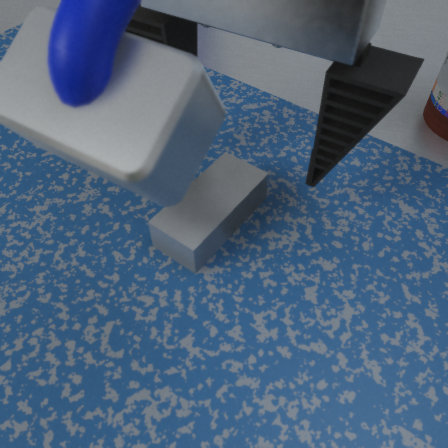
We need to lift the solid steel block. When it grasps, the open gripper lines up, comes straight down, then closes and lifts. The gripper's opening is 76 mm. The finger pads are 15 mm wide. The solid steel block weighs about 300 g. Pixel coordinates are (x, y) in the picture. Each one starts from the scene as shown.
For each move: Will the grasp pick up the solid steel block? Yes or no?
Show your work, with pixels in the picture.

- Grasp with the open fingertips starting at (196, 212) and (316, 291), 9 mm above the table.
Way in: a finger hits the solid steel block at (204, 190).
Answer: No

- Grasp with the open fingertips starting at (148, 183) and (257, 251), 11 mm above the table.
Way in: clear.
The fingers overlap it by 10 mm from their tips.
Width at the pads: 28 mm
Once gripped, the pads press on it head-on.
Weight: about 300 g
Center of mass: (211, 209), 8 mm horizontally from the middle of where it's gripped
The pads can hold that.
Answer: Yes
